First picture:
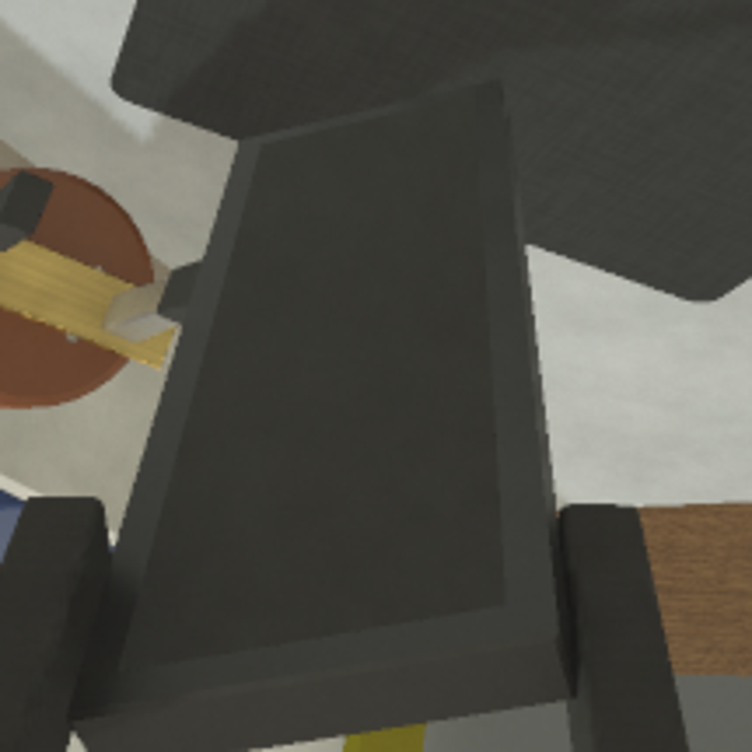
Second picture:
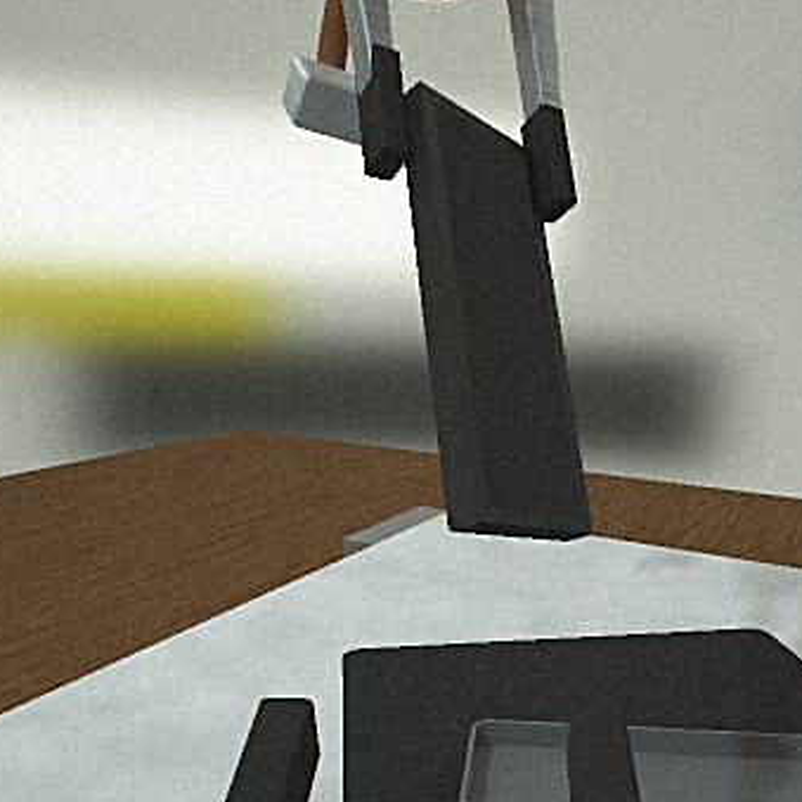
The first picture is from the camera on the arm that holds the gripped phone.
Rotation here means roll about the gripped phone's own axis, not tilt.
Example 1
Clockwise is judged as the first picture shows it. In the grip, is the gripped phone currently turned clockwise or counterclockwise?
Counterclockwise
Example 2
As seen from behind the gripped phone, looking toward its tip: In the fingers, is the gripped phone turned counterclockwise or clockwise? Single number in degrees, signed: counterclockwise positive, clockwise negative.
15.7
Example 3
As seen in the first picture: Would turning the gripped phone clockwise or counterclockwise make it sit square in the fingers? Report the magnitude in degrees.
Clockwise, 15.7°
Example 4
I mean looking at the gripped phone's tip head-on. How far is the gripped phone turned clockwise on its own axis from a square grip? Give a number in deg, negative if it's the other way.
15.7
